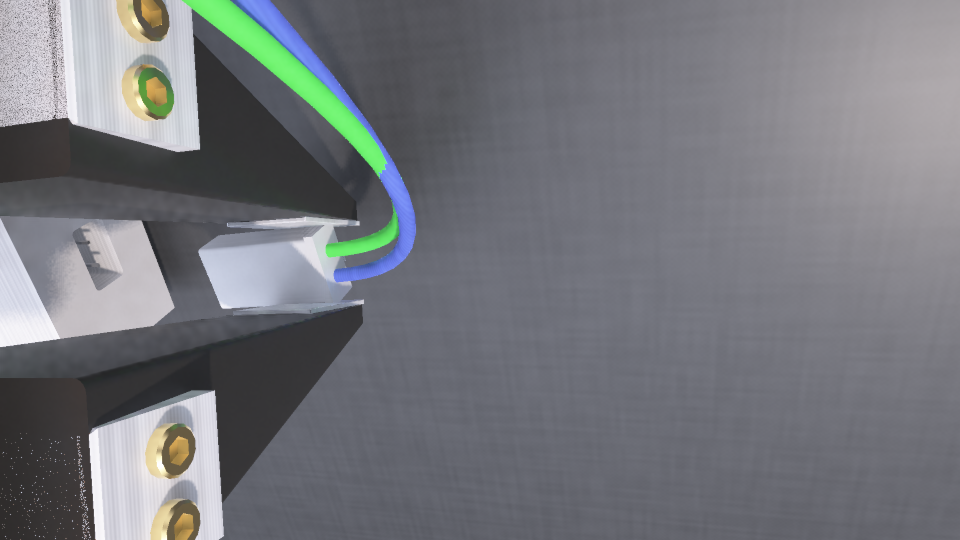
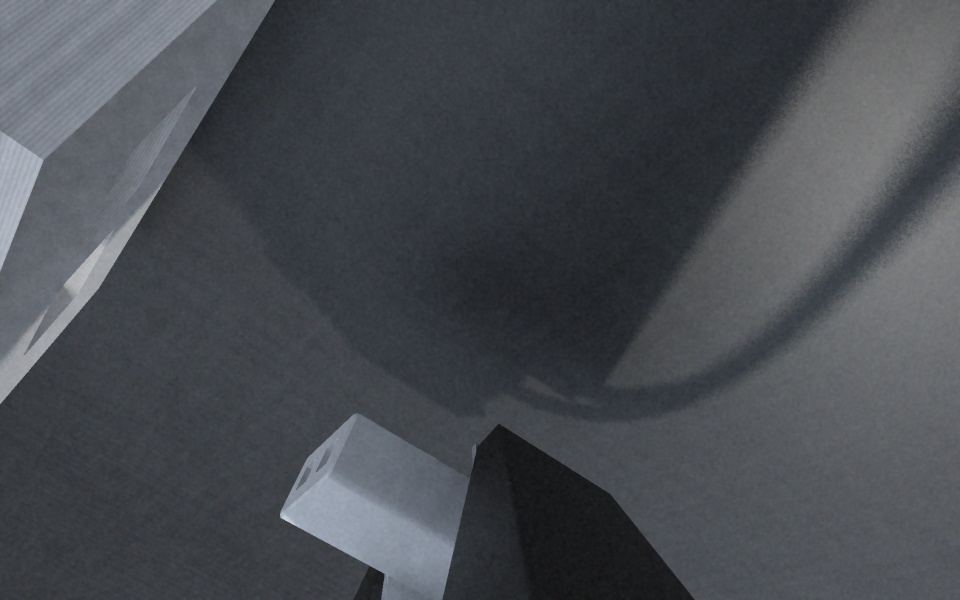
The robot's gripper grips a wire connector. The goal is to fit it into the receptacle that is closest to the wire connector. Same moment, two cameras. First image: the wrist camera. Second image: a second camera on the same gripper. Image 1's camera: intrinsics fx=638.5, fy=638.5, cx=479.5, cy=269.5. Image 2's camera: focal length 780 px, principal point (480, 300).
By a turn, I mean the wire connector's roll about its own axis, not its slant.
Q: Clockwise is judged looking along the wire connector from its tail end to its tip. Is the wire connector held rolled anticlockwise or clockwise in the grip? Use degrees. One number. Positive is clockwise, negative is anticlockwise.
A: -25

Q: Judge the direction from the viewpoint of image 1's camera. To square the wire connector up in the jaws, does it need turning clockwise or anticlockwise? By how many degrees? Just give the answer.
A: 25° clockwise

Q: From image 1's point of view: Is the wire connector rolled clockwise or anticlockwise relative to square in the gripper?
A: Anticlockwise
